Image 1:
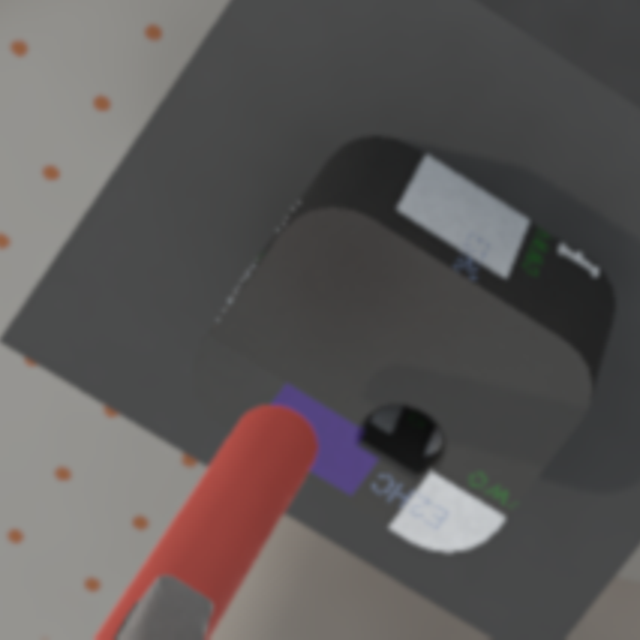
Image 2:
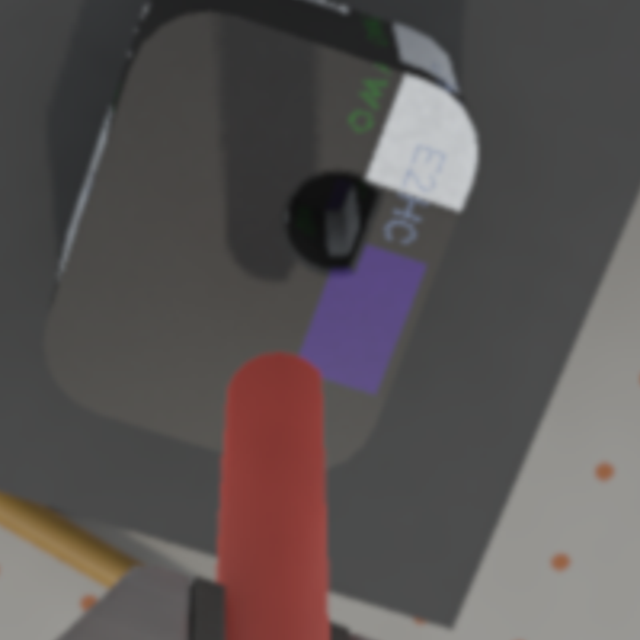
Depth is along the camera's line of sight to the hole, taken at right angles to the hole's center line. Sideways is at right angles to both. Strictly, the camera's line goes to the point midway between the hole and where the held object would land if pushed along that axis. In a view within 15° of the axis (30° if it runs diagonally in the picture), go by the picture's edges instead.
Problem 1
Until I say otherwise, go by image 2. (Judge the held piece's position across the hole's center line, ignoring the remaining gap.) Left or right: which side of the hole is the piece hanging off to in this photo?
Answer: left

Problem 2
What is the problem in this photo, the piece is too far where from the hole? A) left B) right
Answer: A

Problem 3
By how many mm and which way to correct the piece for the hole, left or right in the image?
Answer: 5 mm right

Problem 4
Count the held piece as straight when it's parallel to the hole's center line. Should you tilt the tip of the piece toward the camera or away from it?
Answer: away

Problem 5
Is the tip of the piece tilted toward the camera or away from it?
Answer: toward

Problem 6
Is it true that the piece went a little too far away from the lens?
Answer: Yes

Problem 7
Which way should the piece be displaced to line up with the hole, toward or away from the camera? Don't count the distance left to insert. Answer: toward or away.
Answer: toward

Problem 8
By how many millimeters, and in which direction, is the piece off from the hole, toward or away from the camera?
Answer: 9 mm away from the camera
